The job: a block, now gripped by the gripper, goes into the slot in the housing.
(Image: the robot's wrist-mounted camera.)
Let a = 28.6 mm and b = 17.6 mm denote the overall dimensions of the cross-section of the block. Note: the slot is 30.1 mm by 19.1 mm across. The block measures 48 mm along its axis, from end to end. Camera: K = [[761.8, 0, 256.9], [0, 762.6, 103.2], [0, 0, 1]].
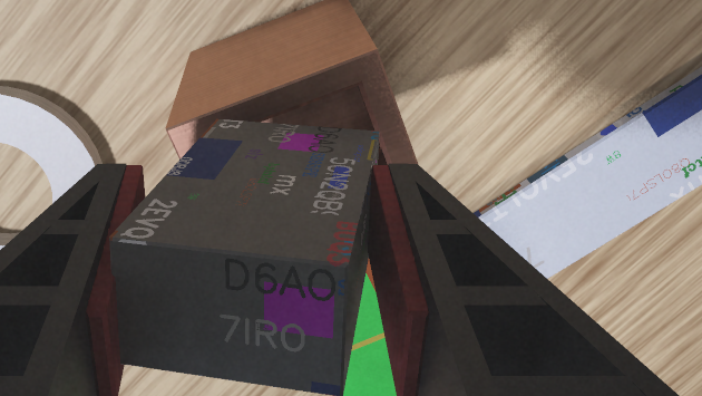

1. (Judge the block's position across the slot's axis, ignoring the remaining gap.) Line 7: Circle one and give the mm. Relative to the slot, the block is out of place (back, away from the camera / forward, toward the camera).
Forward, toward the camera, 0.6 mm

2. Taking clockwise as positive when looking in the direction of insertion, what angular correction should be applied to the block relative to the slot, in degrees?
-22°

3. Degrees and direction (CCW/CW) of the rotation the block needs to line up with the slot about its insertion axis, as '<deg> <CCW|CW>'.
22 CCW

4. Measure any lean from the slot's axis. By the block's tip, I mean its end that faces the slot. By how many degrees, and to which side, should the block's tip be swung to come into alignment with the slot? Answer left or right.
13 degrees, left

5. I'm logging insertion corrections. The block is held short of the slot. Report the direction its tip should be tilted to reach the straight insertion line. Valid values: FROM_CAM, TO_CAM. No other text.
TO_CAM

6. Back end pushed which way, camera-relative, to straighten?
Away from the camera.

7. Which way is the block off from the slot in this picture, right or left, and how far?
Left, 0.8 mm

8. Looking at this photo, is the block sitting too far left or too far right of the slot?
It's sitting too far left.
